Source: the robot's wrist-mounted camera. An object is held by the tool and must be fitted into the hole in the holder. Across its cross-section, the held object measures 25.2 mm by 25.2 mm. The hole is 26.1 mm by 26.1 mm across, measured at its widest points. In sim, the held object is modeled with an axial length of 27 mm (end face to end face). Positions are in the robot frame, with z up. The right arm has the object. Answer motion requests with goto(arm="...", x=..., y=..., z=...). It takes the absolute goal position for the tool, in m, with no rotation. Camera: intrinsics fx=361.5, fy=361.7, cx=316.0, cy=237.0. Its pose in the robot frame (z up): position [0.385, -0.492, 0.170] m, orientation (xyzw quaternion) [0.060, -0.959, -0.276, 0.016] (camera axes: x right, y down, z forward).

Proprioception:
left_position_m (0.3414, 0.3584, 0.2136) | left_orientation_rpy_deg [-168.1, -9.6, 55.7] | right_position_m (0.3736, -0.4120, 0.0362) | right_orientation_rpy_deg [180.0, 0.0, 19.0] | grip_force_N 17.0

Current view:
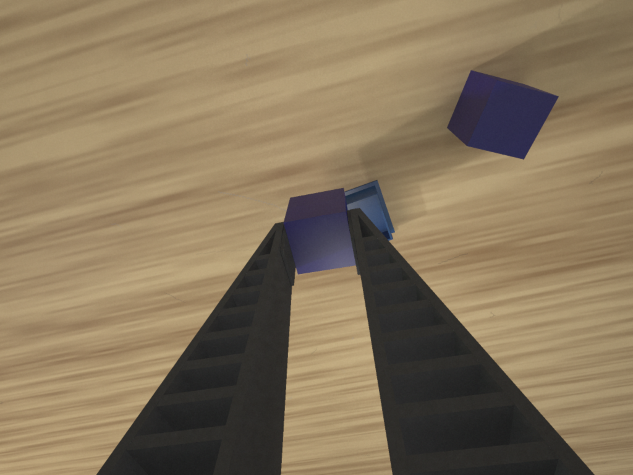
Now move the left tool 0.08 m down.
goto(arm="left", x=0.3414, y=0.3584, z=0.1336)

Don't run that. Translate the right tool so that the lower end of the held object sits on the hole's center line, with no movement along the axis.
goto(arm="right", x=0.3536, y=-0.4043, z=0.0362)
